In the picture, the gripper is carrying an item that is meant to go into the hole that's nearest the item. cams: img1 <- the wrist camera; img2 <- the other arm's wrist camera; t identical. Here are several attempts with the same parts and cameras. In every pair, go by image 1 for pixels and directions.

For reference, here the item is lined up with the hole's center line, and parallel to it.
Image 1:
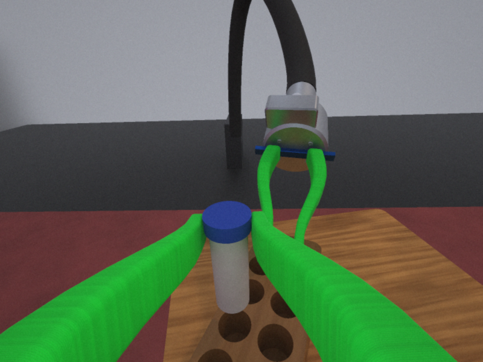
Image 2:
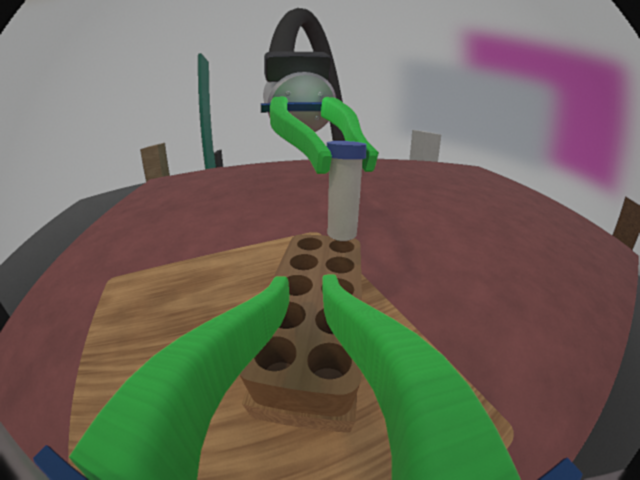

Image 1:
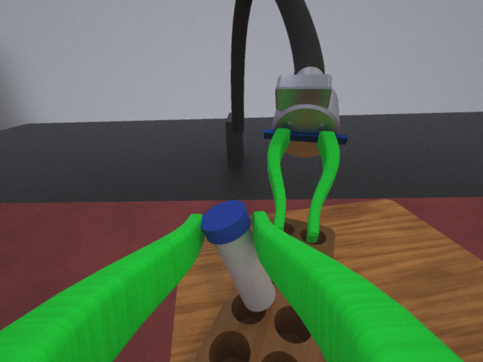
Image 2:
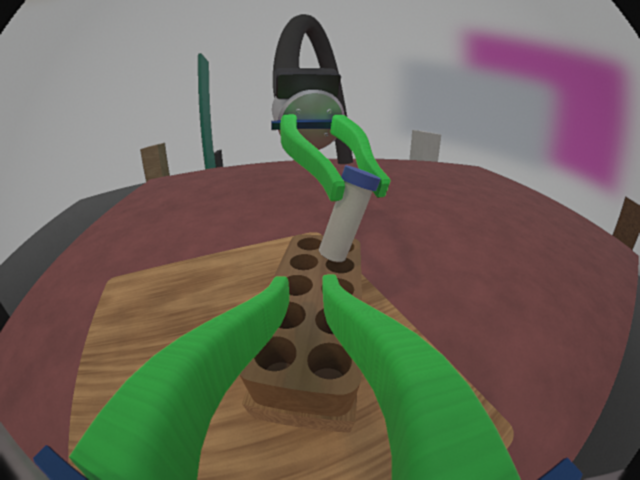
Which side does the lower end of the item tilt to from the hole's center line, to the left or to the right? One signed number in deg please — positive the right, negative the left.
+17

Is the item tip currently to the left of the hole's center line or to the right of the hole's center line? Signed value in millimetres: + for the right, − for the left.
+7

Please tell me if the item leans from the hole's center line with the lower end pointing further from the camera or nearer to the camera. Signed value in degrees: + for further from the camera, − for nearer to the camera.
0

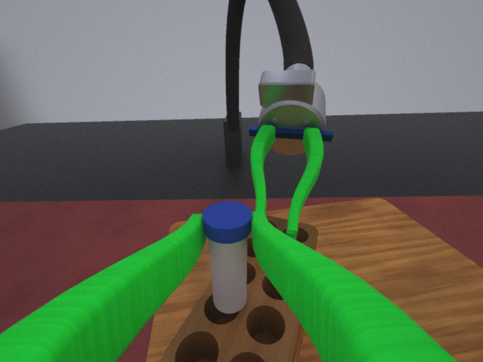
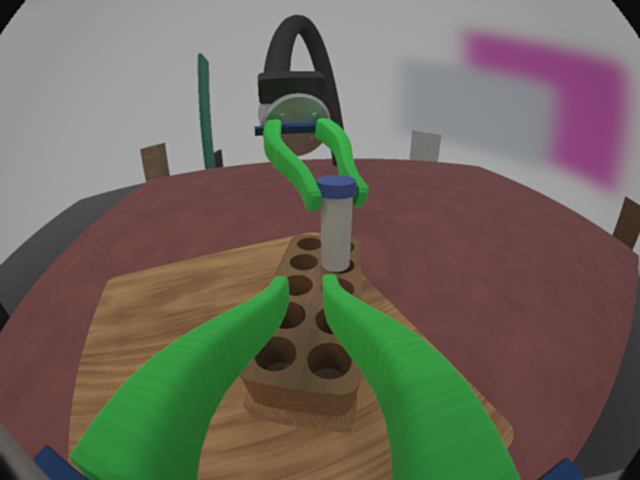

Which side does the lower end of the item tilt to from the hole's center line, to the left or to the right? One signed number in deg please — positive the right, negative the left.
-2

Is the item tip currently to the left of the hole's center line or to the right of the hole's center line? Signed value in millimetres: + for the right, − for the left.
+5

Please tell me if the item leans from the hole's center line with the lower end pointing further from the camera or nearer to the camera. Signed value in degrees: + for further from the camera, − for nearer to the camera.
0
